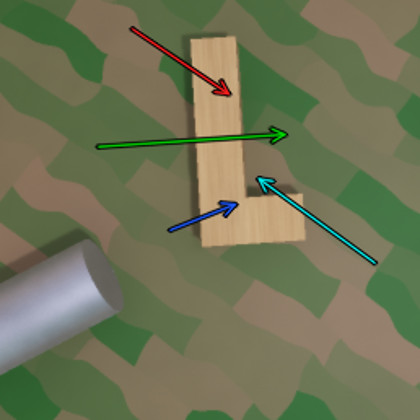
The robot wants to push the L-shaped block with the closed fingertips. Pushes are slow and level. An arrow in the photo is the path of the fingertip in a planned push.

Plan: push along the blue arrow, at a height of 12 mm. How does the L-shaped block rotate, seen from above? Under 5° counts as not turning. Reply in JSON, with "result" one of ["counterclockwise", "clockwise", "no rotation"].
{"result": "counterclockwise"}

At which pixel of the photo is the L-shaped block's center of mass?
(232, 158)

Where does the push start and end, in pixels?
From (169, 230) to (235, 204)
